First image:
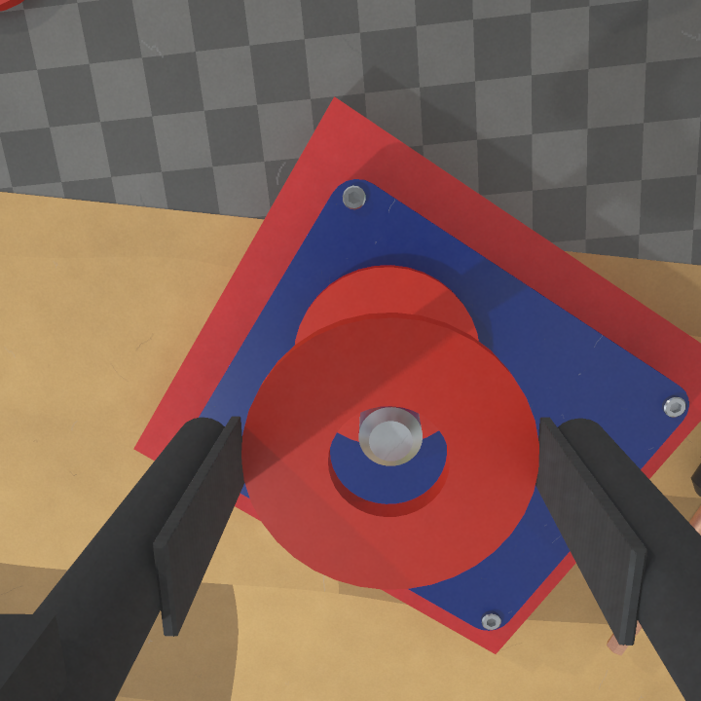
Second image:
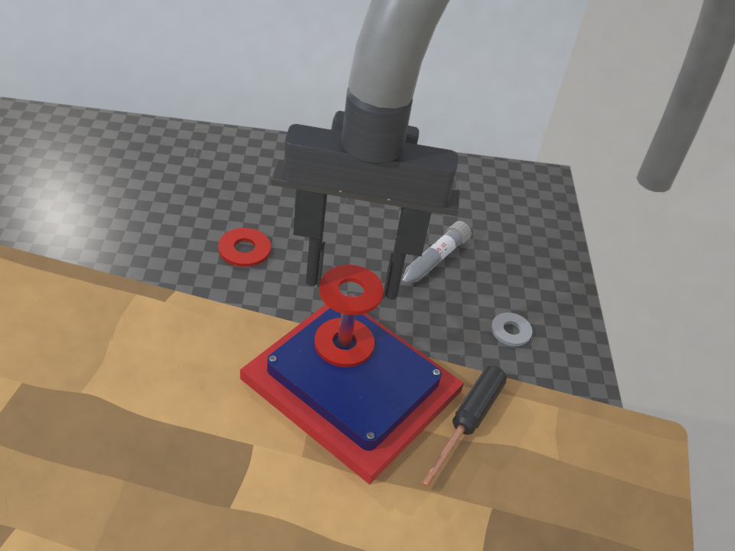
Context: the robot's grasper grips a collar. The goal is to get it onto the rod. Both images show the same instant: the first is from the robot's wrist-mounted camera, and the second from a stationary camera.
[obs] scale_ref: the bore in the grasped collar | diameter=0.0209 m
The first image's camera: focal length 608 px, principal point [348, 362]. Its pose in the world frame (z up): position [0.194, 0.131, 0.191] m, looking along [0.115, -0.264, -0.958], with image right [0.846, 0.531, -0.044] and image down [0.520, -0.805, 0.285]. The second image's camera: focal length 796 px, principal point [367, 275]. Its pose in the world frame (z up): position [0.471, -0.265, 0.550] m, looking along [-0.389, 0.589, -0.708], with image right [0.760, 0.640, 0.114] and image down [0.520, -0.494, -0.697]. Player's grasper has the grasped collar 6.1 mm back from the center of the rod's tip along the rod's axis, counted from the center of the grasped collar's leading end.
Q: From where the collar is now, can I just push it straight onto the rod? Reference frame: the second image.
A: Yes. It's lined up and straight, so slide it straight on.

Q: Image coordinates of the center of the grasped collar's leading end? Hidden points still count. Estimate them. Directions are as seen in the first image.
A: [388, 452]

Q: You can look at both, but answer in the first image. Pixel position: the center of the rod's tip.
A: [390, 441]

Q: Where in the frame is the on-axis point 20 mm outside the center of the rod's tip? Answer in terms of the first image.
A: [393, 493]

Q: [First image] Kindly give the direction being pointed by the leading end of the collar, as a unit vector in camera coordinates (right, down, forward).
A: [0.04, -0.28, 0.96]

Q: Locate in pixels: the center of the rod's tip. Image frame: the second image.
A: [351, 297]

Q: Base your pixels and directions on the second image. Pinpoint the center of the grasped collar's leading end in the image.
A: [351, 291]

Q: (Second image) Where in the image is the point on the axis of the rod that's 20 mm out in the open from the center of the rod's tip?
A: [353, 279]

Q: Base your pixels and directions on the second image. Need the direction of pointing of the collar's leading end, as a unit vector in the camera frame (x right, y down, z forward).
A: [-0.11, 0.70, 0.71]

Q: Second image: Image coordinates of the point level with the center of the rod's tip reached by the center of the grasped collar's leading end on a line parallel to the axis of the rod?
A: [350, 296]

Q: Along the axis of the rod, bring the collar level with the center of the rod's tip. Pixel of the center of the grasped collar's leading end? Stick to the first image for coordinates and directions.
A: [387, 438]
